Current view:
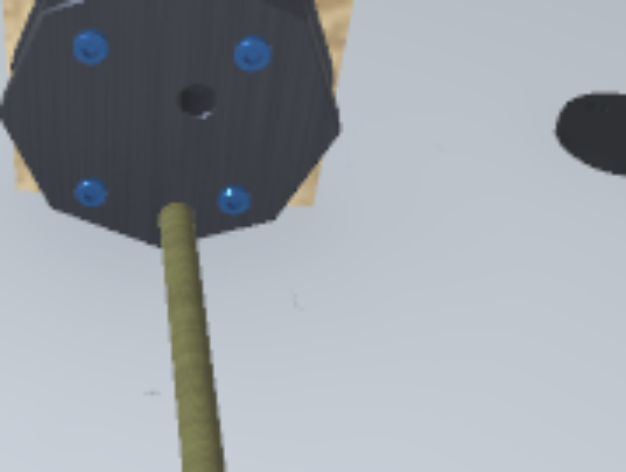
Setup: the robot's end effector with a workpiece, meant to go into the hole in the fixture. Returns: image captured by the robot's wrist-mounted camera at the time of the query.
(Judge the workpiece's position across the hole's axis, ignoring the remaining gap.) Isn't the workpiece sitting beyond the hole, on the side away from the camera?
Yes
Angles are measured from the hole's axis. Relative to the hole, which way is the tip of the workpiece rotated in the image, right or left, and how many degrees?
Left, 6 degrees
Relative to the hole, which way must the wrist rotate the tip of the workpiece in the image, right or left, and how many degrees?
Right, 6 degrees
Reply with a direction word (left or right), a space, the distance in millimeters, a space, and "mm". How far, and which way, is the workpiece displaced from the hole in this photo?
left 2.2 mm
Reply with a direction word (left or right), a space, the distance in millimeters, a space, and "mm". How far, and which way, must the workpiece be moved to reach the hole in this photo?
right 2.2 mm
